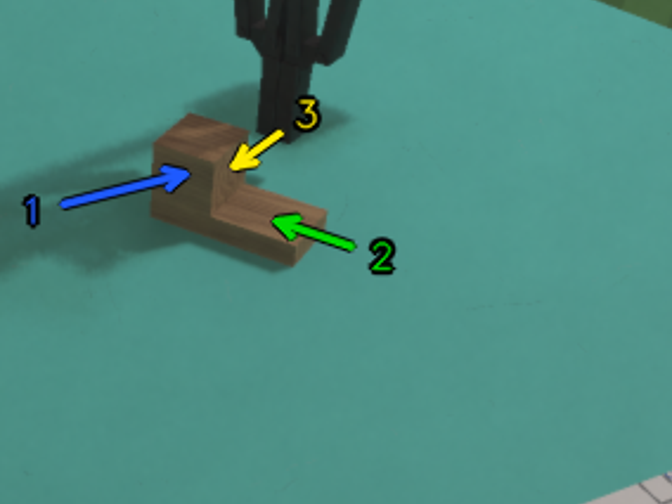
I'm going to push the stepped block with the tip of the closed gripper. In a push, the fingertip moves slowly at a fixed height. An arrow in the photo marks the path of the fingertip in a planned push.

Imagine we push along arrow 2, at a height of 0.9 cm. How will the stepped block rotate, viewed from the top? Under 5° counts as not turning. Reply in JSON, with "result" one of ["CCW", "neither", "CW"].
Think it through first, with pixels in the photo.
The push goes from (351, 246) to (276, 221).
In the photo, it goes mostly left.
The center of mass is at (218, 188). Projected to the push's height, it's at (217, 201).
The push's line passes through the center of mass.
Pushing left, through the center of mass, slides it with almost no turn.
Answer: {"result": "neither"}
